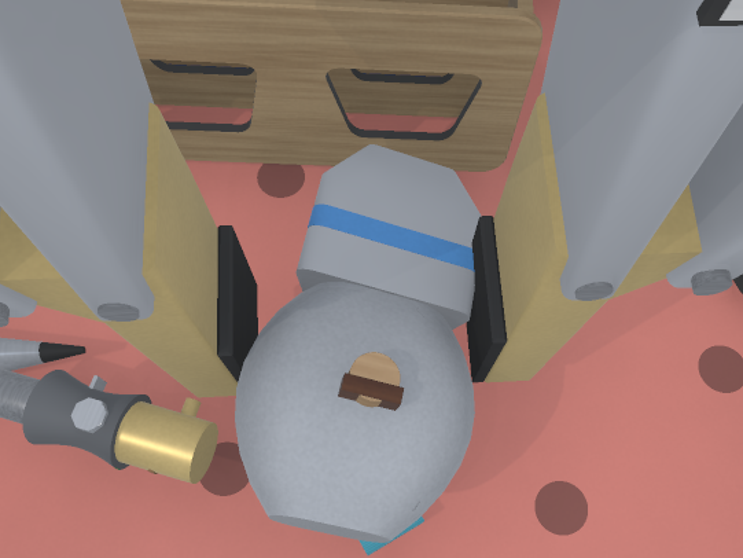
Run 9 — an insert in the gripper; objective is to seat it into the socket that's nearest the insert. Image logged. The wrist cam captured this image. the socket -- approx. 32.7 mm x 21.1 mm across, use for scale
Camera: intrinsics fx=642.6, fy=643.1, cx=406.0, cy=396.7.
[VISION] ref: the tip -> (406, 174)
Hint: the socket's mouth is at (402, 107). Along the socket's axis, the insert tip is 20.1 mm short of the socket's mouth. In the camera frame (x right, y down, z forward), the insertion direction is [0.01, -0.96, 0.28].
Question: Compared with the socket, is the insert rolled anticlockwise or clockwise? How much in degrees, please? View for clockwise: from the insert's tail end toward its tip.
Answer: Clockwise, 10.9 deg
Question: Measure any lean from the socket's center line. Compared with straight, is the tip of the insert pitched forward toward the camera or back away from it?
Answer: The tip is pitched back away from the camera.
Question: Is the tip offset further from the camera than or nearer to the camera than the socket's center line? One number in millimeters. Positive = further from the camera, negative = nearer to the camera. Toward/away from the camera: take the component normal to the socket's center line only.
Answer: -4
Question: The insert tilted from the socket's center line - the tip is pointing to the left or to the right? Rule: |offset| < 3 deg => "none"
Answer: Right
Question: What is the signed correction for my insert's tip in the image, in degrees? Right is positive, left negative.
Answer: -9.5°
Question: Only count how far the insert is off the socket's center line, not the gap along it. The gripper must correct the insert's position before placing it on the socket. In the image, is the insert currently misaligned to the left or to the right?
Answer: To the right
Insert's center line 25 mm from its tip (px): (383, 280)
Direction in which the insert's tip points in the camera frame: [0.18, -0.93, 0.32]
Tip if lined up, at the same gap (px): (401, 186)
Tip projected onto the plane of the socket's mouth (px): (407, 93)
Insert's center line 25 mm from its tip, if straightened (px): (404, 285)
